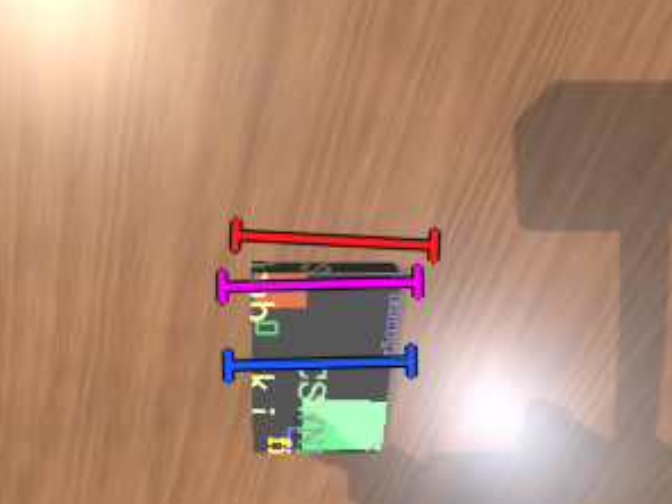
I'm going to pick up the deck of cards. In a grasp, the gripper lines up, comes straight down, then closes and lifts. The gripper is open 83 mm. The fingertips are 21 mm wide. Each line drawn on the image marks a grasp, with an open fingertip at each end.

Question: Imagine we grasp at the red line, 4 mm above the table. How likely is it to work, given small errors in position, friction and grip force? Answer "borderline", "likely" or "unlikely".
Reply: unlikely
